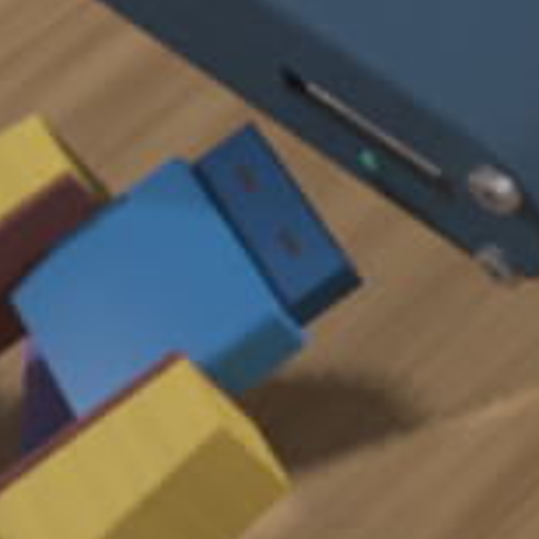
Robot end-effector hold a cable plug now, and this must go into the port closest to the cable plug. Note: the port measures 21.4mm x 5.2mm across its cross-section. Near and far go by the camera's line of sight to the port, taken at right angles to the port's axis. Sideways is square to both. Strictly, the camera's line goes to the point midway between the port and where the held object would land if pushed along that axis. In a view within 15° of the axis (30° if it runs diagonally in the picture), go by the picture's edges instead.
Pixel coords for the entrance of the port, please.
(367, 134)
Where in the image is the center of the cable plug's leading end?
(307, 199)
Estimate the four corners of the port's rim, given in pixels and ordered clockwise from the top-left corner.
(279, 63), (452, 180), (455, 205), (286, 89)
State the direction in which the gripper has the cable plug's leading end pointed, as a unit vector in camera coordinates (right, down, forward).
[0.80, -0.59, 0.12]
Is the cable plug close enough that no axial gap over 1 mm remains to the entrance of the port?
No
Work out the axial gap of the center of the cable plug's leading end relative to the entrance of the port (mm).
8.9 mm
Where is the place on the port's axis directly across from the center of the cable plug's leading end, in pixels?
(307, 200)
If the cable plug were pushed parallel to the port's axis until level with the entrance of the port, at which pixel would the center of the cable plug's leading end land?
(367, 132)
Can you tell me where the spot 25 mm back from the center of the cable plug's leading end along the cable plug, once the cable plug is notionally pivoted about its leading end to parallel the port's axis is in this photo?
(126, 399)
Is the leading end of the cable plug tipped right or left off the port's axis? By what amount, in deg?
Right, 12°
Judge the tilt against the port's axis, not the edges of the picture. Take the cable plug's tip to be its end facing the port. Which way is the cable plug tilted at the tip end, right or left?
Right
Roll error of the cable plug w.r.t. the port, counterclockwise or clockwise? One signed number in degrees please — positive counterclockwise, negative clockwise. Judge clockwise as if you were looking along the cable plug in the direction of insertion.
13
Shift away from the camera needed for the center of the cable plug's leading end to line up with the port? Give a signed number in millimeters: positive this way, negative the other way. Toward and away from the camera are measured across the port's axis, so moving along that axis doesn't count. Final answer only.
0.2
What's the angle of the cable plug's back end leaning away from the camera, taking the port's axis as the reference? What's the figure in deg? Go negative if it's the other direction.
19
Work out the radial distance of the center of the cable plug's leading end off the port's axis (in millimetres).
0.3 mm
